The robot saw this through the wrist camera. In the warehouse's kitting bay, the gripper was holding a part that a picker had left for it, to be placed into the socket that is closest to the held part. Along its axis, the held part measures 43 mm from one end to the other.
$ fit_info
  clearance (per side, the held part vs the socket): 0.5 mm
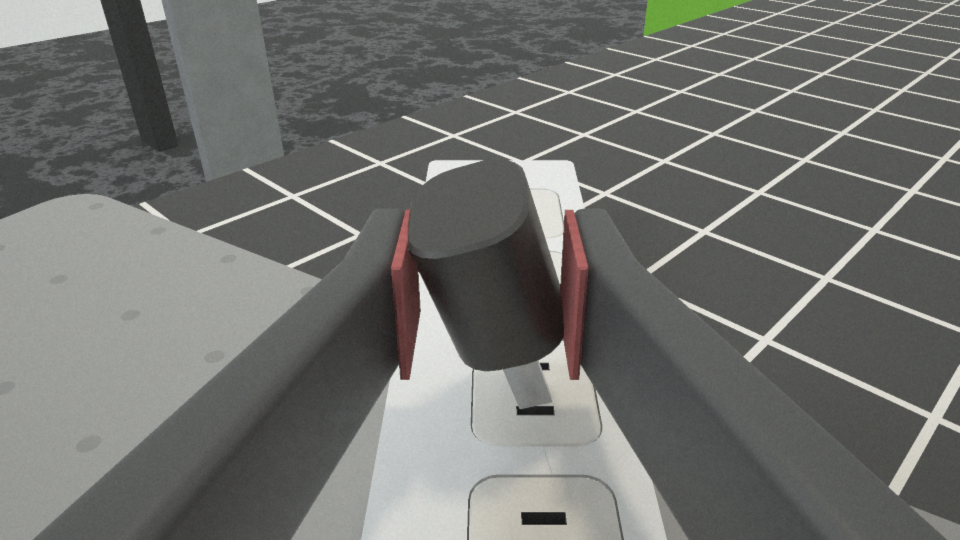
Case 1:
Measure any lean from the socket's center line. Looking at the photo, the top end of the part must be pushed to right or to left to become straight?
right

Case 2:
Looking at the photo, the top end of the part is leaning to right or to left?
left

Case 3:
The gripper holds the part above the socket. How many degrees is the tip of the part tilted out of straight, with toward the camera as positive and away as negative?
-8°

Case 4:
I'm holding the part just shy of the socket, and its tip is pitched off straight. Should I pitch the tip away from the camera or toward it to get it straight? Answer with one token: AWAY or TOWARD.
TOWARD

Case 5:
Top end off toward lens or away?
toward

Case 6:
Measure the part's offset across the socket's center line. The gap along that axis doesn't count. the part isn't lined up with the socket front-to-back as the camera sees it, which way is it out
forward, toward the camera

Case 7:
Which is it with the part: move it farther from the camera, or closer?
Move it farther from the camera, 1.5 mm.

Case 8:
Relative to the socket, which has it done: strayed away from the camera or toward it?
toward
